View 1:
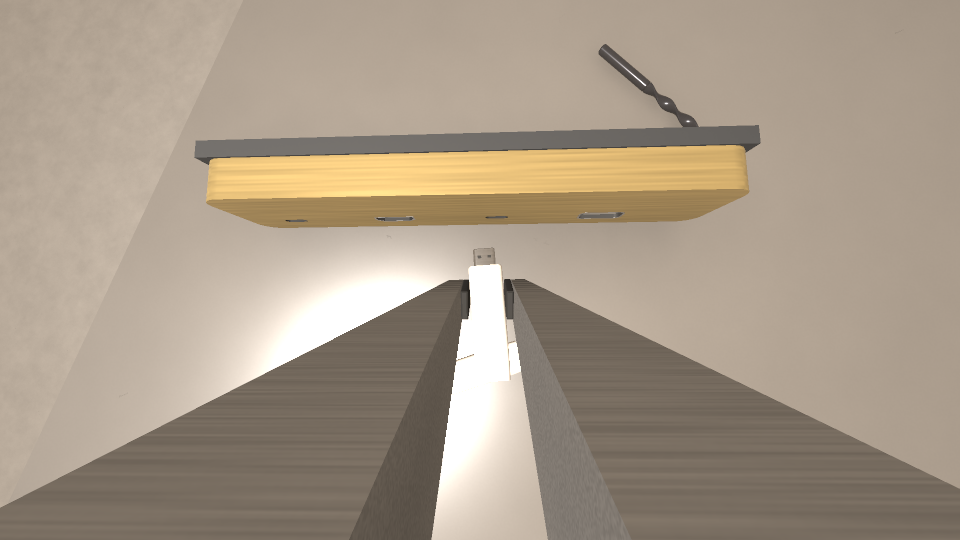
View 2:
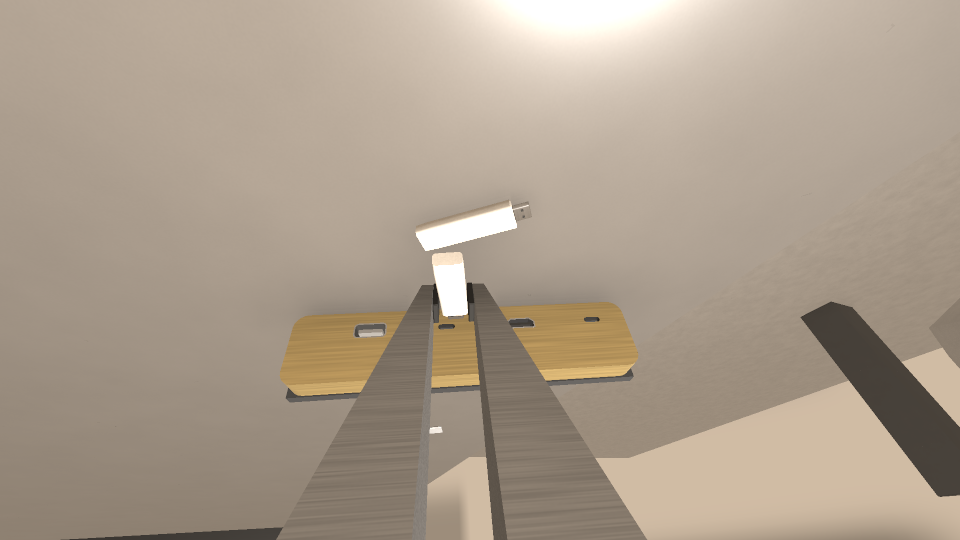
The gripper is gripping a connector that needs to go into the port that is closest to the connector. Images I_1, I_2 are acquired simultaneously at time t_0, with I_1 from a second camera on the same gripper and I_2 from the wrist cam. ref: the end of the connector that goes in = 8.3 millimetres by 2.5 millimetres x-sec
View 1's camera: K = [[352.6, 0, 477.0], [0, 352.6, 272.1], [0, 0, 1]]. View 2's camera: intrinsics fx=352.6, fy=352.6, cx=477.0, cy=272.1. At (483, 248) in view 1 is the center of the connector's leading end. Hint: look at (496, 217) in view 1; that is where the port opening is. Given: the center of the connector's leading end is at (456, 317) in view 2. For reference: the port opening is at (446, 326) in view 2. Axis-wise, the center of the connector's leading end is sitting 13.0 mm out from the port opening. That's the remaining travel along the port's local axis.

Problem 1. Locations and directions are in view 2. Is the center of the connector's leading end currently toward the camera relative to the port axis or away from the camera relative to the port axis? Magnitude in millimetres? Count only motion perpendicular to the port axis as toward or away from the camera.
Toward, 2.4 mm
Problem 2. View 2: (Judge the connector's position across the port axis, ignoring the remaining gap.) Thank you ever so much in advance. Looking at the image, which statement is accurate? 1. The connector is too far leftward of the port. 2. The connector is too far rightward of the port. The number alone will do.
2
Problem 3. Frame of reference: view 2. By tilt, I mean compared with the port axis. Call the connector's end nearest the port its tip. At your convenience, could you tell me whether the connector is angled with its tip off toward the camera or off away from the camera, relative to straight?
Away
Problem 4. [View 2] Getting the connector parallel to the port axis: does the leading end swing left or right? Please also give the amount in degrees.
Left, 4 deg
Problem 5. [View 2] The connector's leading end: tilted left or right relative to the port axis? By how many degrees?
Right, 4 deg
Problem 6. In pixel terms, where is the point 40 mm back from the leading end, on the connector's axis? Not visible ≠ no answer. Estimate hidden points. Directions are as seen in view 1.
(491, 355)
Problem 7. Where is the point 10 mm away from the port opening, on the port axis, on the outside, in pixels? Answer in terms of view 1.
(497, 242)
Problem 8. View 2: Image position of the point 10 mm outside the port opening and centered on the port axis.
(445, 316)
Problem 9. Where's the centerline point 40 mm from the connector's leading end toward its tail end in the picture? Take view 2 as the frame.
(449, 271)
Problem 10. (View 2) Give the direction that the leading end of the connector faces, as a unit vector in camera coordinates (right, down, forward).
[0.02, 0.57, 0.82]
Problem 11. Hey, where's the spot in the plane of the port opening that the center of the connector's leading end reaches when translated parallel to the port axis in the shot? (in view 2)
(456, 330)
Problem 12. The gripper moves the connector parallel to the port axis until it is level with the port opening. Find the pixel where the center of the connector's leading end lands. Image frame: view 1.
(483, 215)
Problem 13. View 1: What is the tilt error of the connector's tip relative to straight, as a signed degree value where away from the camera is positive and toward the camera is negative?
+4°
